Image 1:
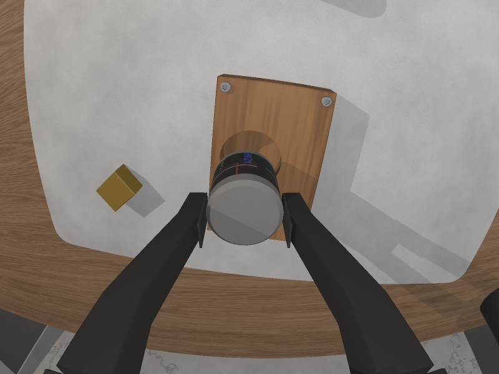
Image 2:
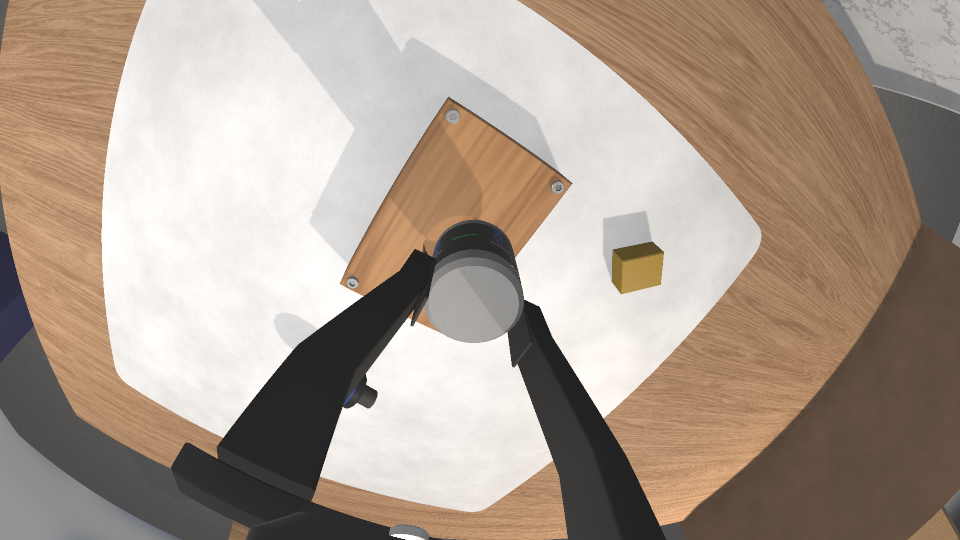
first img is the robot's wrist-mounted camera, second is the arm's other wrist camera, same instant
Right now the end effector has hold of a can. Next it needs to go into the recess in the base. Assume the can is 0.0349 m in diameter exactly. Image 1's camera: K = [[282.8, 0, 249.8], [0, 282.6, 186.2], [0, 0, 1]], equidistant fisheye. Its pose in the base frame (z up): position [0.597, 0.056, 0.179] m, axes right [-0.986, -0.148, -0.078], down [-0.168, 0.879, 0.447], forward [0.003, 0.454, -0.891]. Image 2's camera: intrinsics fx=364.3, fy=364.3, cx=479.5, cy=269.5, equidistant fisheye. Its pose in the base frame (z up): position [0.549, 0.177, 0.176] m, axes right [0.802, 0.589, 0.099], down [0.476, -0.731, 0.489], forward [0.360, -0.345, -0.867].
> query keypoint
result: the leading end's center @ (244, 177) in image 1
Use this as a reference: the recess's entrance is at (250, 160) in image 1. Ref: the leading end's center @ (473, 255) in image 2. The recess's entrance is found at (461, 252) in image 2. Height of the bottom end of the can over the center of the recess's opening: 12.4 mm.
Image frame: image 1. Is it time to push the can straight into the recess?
Not yet. Swing the can's tail end 5° left, pivoting on its leading end. Move the can 1 mm right and 6 mm to the near side. Then slide it straight in.

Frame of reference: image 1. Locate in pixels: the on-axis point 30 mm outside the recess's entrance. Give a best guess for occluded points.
(245, 181)

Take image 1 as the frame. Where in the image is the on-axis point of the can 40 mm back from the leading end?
(244, 215)

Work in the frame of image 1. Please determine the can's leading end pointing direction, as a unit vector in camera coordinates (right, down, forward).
[-0.02, -0.45, 0.89]

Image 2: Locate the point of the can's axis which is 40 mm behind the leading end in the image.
(473, 304)

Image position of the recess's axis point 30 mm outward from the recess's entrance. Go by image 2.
(465, 285)

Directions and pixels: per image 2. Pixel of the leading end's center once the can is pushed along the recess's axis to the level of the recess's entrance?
(471, 243)

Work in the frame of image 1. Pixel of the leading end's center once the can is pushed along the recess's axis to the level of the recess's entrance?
(246, 169)

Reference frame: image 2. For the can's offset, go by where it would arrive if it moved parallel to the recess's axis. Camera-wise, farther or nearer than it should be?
Nearer

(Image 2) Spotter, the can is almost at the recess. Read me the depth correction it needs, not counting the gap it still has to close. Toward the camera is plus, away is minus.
-4 mm
